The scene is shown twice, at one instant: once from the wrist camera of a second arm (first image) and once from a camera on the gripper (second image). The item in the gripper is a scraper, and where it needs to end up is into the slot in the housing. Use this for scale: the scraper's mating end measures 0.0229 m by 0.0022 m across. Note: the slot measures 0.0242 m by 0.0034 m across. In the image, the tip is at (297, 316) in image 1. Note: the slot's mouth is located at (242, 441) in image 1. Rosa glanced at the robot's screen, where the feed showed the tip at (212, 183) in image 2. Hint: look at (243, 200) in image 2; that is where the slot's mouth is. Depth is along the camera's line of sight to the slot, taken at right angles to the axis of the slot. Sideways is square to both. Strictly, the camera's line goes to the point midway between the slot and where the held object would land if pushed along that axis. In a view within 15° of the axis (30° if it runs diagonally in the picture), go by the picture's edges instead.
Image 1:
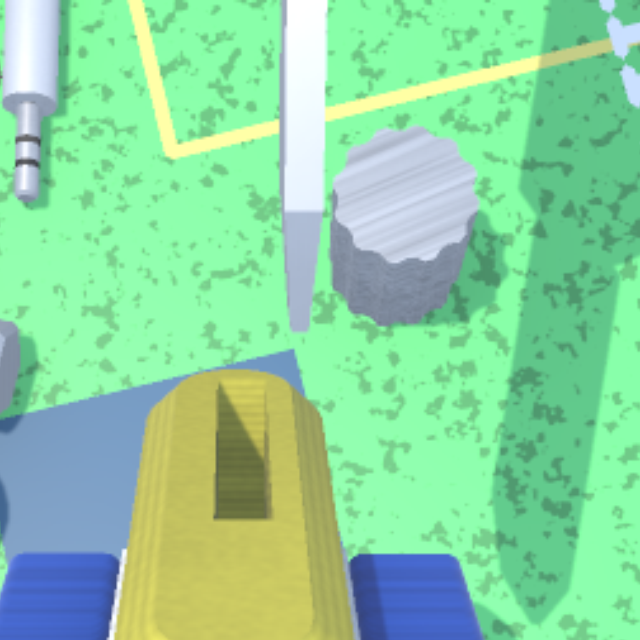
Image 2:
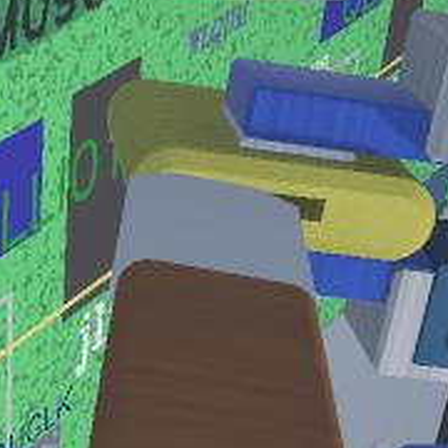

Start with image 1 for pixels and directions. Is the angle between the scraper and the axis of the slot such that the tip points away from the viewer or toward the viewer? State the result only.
toward
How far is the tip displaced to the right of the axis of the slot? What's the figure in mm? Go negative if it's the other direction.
3.5
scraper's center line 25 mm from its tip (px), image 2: (213, 238)
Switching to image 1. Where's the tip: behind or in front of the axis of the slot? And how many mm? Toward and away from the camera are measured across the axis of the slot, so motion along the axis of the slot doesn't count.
behind, 6.3 mm
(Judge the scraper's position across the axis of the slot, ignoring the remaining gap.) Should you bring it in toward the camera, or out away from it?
In toward the camera
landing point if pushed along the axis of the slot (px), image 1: (295, 407)
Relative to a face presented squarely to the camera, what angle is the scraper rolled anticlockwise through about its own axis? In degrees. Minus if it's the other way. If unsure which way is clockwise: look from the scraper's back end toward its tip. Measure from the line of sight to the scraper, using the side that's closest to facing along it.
2
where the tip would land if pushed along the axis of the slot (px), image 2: (206, 170)
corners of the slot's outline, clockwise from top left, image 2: (163, 178), (325, 199), (320, 222), (159, 201)
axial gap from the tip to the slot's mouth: 6.5 mm
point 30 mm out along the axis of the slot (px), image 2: (280, 271)
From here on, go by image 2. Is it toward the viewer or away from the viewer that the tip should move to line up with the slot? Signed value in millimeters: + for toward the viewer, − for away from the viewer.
-6.6
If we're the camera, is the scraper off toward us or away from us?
toward us
